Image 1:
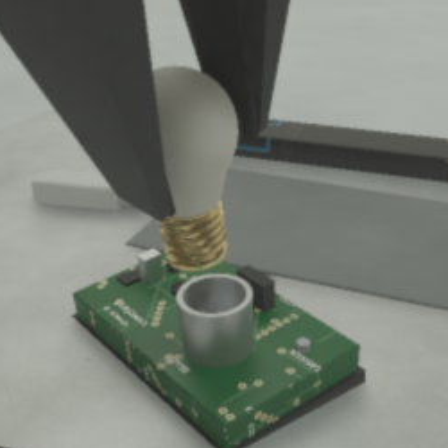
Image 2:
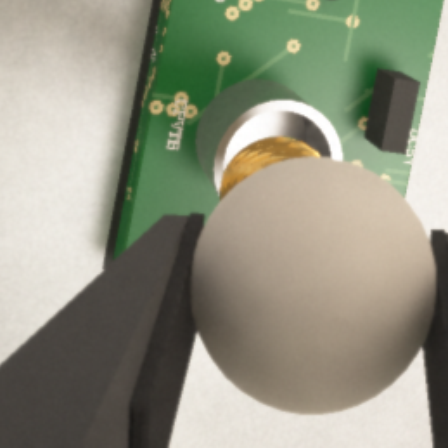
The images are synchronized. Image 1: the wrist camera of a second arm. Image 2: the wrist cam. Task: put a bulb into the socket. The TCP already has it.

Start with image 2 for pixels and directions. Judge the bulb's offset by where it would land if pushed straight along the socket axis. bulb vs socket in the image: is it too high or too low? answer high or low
high
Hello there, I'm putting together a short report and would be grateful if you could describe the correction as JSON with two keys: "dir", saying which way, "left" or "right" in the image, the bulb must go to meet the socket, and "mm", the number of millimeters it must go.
{"dir": "right", "mm": 3.7}
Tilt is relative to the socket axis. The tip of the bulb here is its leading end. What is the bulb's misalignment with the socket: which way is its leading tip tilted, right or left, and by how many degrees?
Right, 5.7 degrees
